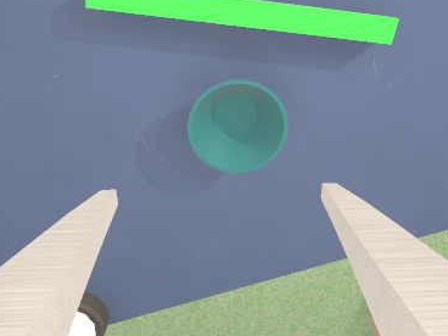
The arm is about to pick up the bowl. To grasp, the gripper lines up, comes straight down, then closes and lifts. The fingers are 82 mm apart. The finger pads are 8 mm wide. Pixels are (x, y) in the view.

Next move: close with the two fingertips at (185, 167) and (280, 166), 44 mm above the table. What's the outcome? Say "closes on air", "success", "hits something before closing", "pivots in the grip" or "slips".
closes on air
